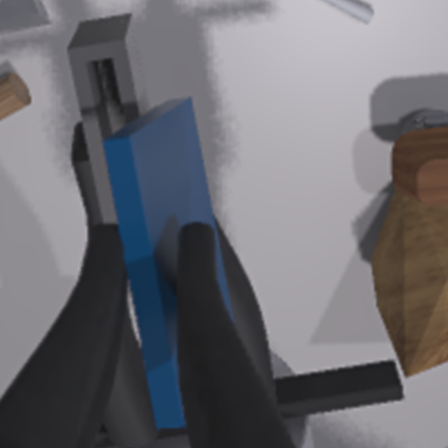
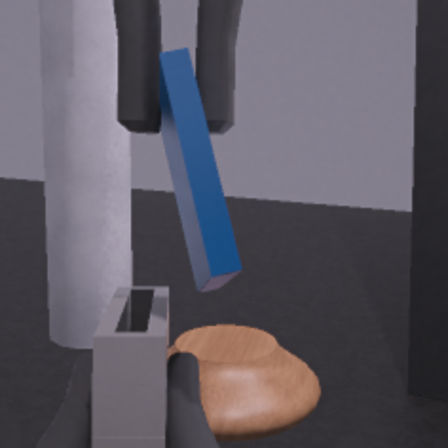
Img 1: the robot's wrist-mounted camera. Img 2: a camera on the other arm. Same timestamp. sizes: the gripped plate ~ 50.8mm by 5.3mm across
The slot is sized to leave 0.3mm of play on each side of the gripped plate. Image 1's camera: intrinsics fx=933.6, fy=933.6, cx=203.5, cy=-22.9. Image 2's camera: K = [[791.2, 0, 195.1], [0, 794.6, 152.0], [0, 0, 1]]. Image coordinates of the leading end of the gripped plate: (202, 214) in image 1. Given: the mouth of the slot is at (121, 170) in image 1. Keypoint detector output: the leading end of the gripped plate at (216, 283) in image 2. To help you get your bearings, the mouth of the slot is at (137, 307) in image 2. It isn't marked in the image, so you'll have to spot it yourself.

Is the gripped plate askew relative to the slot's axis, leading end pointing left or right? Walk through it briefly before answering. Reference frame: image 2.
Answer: Leading end at (216, 283)
30 mm back along its center line: (182, 138)
If it were straight, that would be at (218, 131)
The difference has a component of 34.6 px left
At about 4.96 px/mm, that's 34.6 / 4.96 = 7.0 mm
Its back end leans asin(7.0 / 30) = 13° that way, so its leading end points right
Answer: Right
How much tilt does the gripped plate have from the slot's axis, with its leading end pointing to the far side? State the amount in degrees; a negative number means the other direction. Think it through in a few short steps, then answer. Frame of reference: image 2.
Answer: If it were straight, the gripped plate would be seen about 82° from end-on
It's seen about 93° from end-on
Its back end leans 93 - 82 = 11° to the far side, so its leading end points to the near side
Answer: -11
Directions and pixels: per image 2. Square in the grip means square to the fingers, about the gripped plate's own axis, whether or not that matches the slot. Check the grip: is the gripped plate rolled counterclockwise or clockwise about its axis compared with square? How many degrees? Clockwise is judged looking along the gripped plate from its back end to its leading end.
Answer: Counterclockwise, 11 degrees
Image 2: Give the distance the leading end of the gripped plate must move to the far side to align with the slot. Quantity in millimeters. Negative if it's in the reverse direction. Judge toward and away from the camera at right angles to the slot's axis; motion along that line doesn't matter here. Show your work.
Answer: Image 2: leading end at (216, 283), slot at (137, 307)
Image 1: leading end at (202, 214), slot at (121, 170)
Let g be the gap along the axis, d the offset away from image 2's camera, and s the offset to the right in image 2
s ≈ 16.0 mm
In image 2 it looks 4.5 mm out along the axis: 0.99 g + 0.17 d - 0.01 s = 4.5
In image 1 it looks 6.2 mm out along the axis: 0.4 g - 0.86 d - 0.32 s = 6.2
Solving: g = 6.5 mm, d = -10.2 mm
Answer: 10.2
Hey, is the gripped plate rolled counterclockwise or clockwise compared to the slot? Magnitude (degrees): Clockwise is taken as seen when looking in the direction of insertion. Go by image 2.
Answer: Counterclockwise, 2 degrees
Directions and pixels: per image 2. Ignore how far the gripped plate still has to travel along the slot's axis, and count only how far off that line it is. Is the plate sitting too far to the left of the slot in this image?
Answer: No
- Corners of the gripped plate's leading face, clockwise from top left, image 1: (168, 99), (191, 96), (235, 330), (212, 332)
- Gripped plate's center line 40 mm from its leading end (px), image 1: (142, 283)
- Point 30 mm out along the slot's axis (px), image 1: (109, 235)
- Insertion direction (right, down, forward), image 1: [-0.01, -0.20, 0.98]
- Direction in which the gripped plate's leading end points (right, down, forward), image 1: [0.25, -0.05, 0.97]
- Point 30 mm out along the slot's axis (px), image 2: (139, 163)
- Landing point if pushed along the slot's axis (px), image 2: (216, 316)
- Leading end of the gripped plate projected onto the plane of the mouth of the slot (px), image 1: (201, 201)
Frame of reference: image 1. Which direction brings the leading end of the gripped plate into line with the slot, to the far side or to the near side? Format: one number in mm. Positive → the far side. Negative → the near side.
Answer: -5.8
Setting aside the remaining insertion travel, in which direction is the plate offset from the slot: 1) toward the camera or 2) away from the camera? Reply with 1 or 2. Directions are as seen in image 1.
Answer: 2
